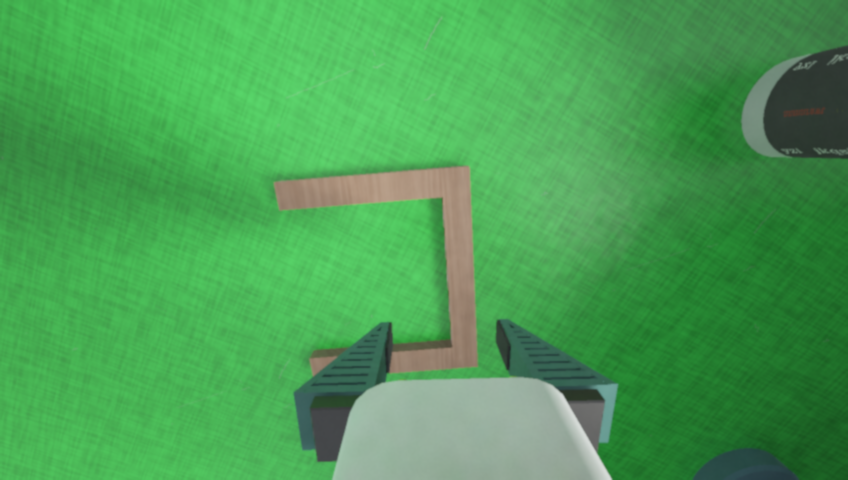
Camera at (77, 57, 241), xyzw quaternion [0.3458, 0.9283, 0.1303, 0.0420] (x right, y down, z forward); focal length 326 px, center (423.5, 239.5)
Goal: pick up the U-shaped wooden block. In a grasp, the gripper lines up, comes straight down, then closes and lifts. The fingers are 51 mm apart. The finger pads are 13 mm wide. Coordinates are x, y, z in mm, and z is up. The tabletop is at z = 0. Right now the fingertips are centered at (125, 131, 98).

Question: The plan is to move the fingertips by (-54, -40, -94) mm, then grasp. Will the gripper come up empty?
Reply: Yes

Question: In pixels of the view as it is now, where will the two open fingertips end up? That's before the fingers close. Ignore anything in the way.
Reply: (421, 180) and (492, 178)
